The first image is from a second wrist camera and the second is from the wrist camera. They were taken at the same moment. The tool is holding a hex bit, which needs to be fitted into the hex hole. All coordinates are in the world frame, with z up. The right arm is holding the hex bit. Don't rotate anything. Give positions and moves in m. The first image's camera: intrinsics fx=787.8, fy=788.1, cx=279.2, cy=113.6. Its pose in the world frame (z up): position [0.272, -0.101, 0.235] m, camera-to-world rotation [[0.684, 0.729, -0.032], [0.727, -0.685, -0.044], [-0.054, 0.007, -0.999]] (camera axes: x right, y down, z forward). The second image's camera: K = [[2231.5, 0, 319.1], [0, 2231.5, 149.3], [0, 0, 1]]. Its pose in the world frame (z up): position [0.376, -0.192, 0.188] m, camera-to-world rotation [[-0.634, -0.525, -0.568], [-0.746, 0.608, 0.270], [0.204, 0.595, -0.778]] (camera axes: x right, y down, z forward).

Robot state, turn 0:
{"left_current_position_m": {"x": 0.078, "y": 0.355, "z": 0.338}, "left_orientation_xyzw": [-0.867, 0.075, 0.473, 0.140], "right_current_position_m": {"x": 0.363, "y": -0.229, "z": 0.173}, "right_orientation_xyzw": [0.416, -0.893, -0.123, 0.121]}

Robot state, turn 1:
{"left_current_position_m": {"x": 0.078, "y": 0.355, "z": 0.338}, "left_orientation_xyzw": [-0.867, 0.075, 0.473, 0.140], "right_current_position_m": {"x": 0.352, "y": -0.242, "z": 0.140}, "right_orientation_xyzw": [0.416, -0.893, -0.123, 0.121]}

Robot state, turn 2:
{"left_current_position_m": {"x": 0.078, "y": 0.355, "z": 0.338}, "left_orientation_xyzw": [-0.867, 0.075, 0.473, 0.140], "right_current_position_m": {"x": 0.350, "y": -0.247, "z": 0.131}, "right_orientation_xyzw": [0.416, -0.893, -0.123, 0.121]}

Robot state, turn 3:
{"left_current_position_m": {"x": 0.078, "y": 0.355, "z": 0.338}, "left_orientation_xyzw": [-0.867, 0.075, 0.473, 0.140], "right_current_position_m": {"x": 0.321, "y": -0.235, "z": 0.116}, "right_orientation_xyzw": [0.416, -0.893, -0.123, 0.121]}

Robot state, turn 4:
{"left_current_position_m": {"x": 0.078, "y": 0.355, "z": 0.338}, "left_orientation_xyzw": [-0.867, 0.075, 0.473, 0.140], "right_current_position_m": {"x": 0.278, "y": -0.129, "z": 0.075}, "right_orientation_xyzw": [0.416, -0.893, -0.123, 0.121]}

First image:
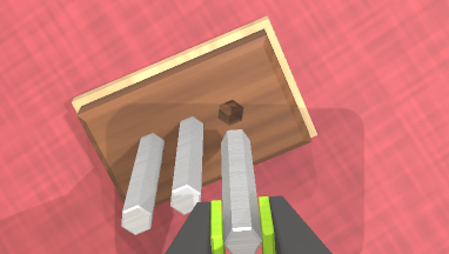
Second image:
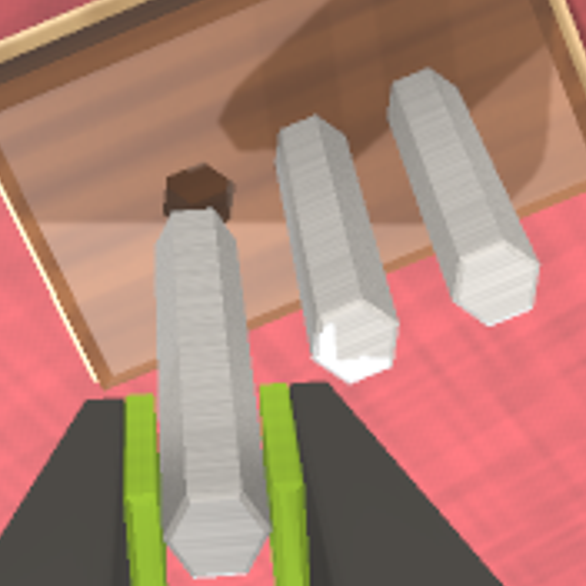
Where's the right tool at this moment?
{"x": 0.278, "y": -0.129, "z": 0.075}
